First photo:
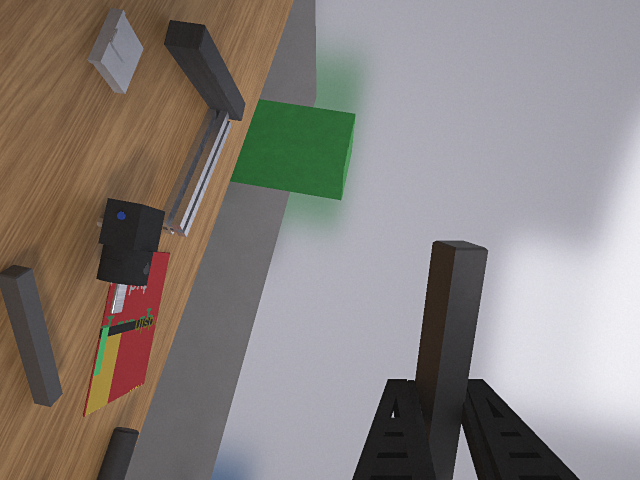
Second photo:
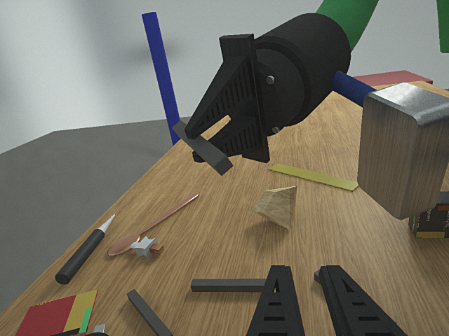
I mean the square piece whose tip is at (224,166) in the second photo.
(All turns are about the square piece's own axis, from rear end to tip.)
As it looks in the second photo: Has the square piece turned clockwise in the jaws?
no
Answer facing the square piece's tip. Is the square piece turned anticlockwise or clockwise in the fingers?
anticlockwise
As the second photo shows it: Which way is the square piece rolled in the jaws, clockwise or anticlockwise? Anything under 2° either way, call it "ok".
anticlockwise
